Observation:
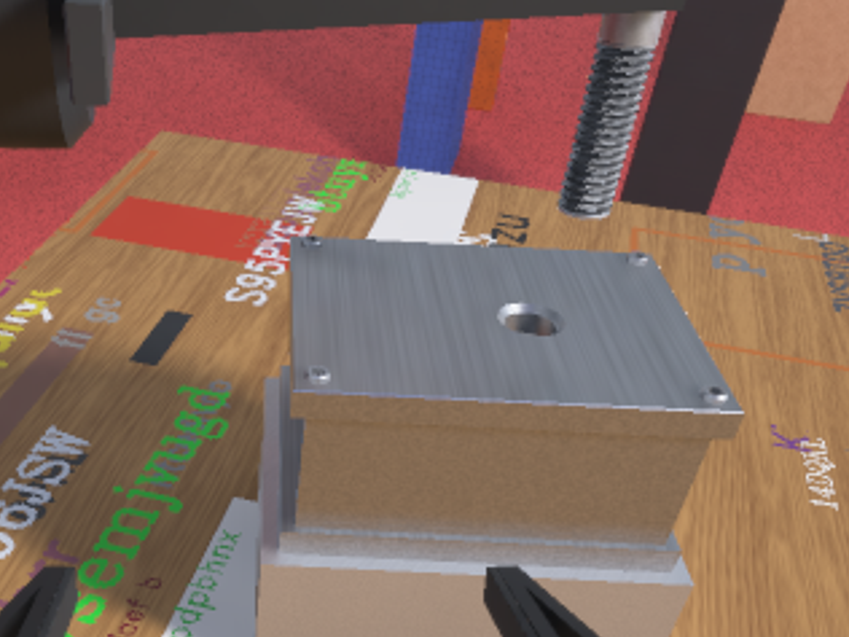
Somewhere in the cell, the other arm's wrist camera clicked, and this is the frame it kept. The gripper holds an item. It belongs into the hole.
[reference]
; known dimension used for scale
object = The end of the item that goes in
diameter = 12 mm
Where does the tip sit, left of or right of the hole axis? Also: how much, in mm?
5 mm right
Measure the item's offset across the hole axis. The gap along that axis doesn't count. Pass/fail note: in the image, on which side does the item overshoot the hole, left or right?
Right
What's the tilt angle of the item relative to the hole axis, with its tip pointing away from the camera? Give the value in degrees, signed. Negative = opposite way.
-3
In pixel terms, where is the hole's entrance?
(531, 319)
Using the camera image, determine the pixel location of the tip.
(582, 210)
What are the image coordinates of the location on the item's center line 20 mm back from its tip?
(608, 113)
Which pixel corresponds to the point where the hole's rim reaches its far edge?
(534, 307)
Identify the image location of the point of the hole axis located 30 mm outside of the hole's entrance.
(564, 194)
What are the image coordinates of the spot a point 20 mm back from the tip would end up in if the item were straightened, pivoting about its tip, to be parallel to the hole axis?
(609, 115)
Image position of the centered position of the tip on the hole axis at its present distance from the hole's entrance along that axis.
(560, 209)
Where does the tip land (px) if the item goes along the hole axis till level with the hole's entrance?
(552, 320)
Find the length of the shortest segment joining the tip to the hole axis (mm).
5
